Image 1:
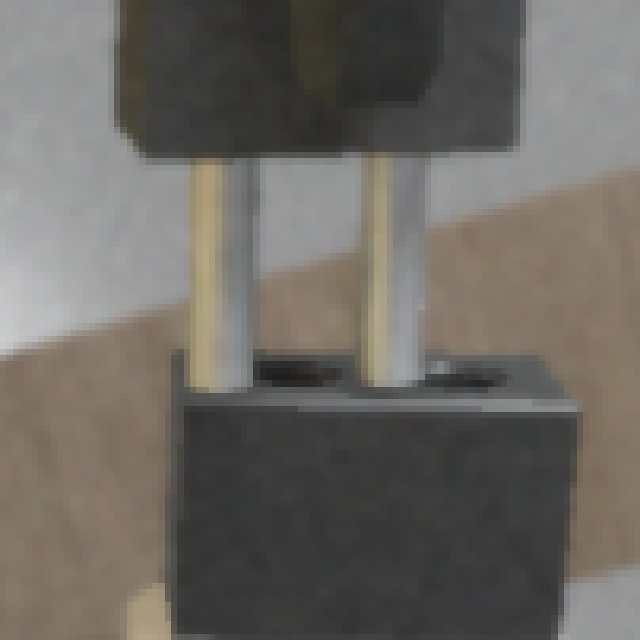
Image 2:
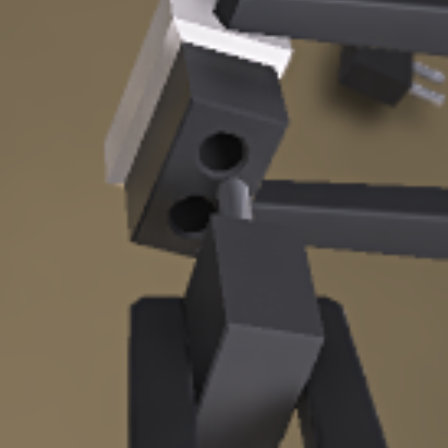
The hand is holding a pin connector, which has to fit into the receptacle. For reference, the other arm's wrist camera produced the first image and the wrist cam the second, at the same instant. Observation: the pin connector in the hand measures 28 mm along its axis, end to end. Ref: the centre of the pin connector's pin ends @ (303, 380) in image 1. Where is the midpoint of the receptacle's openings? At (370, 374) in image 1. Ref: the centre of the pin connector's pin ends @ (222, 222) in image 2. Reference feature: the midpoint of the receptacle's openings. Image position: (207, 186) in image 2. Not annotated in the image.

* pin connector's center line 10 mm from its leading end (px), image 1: (310, 168)
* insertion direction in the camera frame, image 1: [-0.01, 0.93, 0.37]
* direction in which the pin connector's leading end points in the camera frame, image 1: [0.01, 0.93, 0.38]
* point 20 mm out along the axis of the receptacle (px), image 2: (226, 302)
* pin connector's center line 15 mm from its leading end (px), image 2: (235, 311)
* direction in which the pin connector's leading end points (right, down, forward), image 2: [0.01, -0.64, 0.76]
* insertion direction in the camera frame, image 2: [0.01, -0.62, 0.78]
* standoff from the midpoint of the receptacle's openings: 0.3 mm
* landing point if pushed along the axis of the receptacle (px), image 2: (222, 220)
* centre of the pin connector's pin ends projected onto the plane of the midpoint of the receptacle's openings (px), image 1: (303, 387)
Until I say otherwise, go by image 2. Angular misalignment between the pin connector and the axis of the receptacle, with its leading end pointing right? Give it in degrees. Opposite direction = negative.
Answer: 0.7
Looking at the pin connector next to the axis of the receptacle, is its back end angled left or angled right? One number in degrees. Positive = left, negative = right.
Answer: 0.7
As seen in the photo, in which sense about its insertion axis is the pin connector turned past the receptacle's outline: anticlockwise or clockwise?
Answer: anticlockwise
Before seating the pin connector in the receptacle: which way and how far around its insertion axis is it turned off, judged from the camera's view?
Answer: counterclockwise 6.1°
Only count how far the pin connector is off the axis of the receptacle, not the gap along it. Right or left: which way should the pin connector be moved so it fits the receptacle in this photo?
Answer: left
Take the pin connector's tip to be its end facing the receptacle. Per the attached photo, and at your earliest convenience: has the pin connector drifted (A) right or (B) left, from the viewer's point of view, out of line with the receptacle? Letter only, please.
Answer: A
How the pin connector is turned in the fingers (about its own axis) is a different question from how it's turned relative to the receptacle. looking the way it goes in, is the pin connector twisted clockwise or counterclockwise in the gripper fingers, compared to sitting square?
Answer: clockwise
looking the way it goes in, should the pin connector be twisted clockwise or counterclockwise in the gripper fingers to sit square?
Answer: counterclockwise
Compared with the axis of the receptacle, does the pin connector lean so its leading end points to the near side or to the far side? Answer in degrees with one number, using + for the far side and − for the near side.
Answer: -1.4
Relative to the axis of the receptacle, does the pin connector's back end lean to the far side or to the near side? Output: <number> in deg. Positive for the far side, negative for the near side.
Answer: 1.4
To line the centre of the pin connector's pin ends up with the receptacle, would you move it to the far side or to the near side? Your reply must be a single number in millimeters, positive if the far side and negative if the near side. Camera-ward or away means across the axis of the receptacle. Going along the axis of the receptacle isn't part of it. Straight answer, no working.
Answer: -4.5
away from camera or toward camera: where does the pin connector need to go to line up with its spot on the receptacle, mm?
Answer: toward camera, 4.5 mm
